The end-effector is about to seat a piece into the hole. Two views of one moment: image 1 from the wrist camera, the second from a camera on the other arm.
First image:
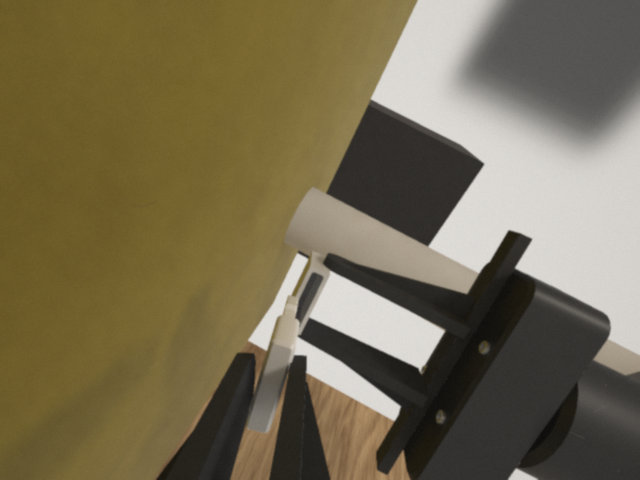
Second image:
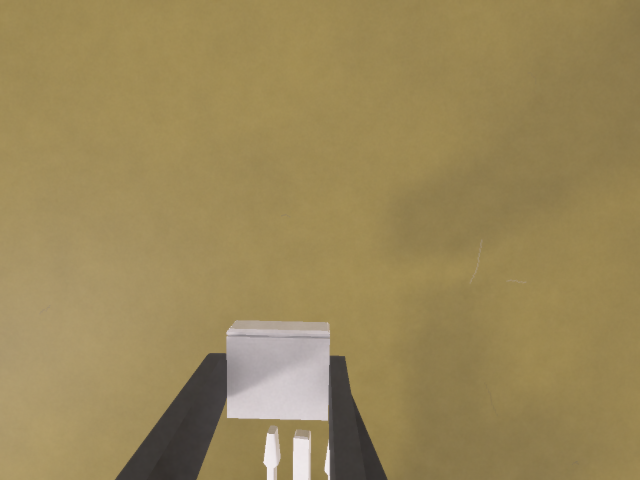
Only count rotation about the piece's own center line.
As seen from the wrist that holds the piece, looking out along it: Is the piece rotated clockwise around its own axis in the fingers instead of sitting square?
Yes
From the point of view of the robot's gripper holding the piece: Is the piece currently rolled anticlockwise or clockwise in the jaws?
Clockwise
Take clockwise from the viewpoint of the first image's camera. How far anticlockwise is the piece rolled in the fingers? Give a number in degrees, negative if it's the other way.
-14.6
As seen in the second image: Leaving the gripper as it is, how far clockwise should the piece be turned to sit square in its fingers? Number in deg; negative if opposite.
14.6
